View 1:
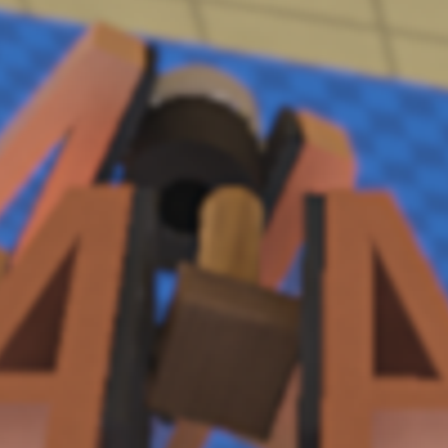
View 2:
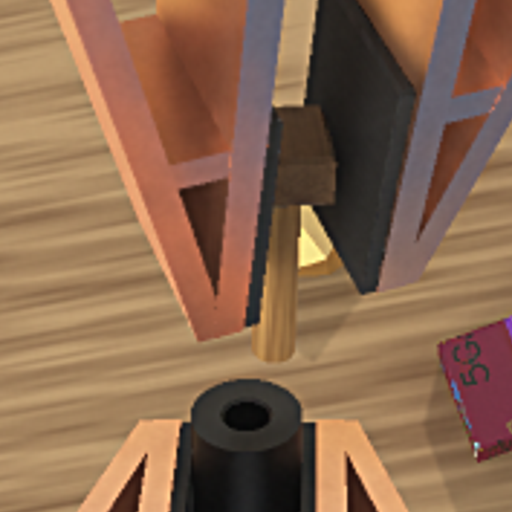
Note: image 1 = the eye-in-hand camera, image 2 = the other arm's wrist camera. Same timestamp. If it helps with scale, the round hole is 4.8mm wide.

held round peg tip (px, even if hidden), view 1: [233, 212]
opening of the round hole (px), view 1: [186, 209]
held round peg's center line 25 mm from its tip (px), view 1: [224, 353]
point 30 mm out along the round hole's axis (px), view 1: [171, 349]
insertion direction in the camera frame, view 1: [-0.03, -0.28, 0.96]
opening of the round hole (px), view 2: [246, 414]
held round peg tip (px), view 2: [273, 351]
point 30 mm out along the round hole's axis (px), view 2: [243, 170]
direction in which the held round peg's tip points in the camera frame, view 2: [-0.04, 0.75, 0.66]
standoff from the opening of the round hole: 5.9 mm
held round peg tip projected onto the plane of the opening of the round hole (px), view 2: [273, 394]
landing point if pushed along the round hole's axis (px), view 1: [234, 188]
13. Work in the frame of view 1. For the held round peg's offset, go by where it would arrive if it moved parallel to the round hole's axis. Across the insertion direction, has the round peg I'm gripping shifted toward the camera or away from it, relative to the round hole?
It has shifted toward the camera.
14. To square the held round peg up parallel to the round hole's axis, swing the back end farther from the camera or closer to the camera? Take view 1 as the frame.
closer
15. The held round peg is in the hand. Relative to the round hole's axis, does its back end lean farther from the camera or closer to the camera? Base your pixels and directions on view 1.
farther
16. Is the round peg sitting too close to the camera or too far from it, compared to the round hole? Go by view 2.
Too far
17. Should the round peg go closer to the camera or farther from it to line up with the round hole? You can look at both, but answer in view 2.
Closer
